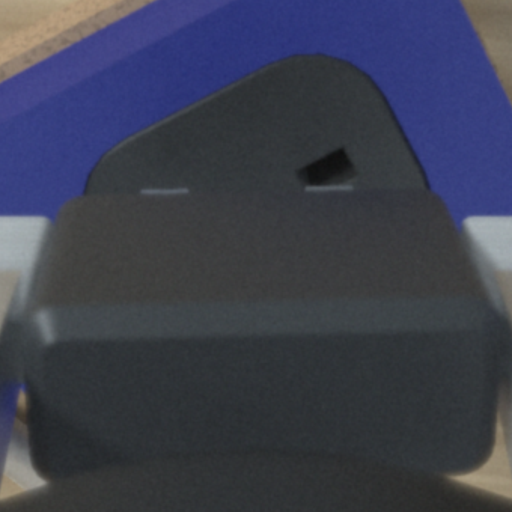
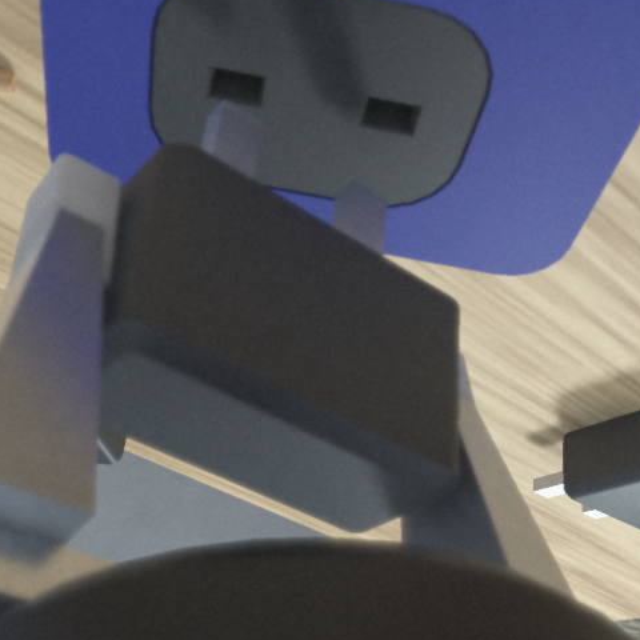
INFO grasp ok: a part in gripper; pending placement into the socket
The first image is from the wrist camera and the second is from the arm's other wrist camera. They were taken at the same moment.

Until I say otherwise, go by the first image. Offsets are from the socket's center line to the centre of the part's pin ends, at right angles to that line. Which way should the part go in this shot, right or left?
It should go right.
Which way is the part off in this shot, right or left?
It's off to the left.
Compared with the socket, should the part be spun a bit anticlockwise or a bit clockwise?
anticlockwise
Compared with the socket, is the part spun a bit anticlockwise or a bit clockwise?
clockwise
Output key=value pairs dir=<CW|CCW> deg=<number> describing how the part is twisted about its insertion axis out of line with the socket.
dir=CW deg=28
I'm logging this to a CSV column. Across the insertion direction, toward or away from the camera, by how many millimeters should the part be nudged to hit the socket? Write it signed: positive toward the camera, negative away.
-4.6
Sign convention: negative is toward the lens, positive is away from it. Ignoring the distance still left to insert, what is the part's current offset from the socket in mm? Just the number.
-4.6
